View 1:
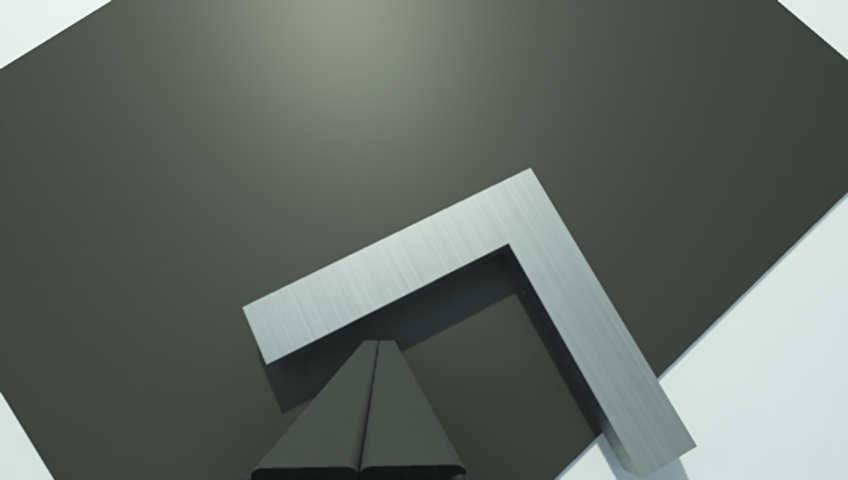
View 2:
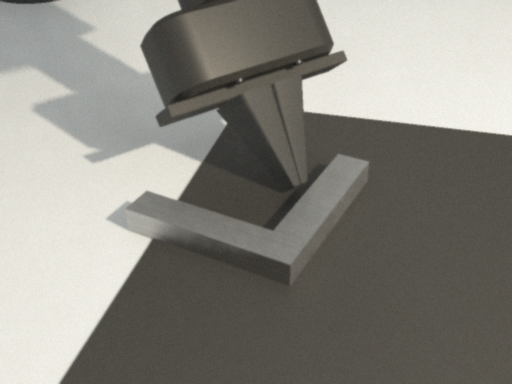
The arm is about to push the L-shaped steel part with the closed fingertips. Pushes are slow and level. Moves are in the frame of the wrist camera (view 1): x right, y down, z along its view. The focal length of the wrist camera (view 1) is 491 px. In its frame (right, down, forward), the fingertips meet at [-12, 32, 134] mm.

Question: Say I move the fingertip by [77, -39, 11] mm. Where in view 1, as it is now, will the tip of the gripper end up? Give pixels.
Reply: [643, 216]

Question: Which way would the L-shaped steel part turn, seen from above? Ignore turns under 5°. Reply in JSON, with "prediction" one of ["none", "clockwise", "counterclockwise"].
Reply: {"prediction": "none"}

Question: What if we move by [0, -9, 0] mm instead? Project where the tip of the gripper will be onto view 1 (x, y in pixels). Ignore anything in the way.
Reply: [380, 322]
